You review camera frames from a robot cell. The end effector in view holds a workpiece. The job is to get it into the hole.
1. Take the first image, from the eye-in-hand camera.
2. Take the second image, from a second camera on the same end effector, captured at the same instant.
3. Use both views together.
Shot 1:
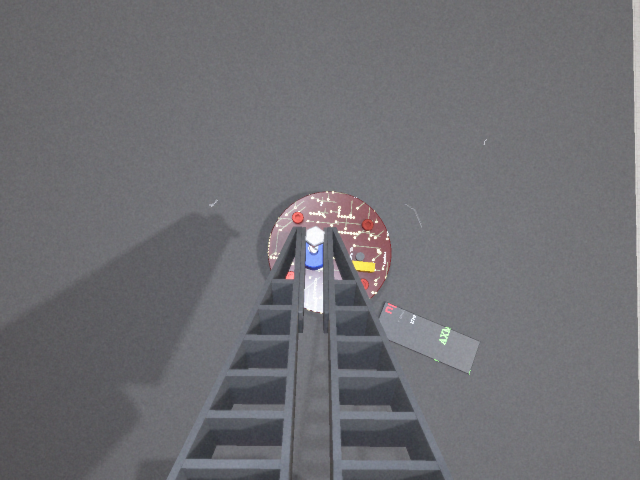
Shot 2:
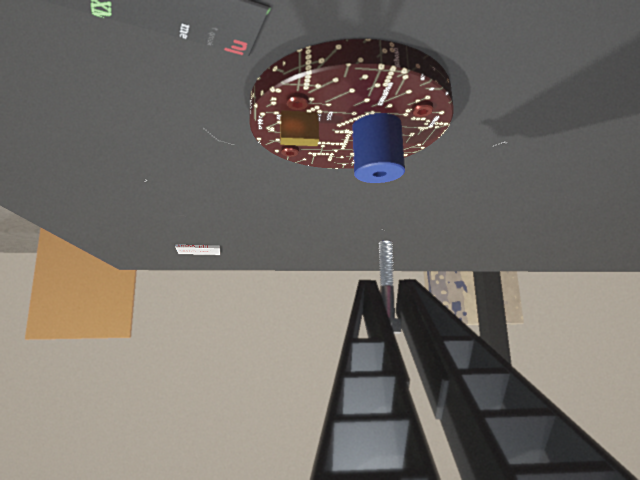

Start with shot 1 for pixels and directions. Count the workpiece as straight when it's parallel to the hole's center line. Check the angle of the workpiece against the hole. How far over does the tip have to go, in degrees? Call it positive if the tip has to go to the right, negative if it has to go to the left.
+1.5°
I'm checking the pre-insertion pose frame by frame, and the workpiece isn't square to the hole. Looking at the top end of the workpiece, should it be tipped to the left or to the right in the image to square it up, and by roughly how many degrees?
To the left, about 1.5°
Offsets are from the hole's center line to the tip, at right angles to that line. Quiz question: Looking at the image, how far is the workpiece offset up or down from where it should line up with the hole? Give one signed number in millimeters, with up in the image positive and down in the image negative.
-2 mm
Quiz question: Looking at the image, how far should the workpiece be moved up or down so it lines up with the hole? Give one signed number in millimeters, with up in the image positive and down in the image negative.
+2 mm
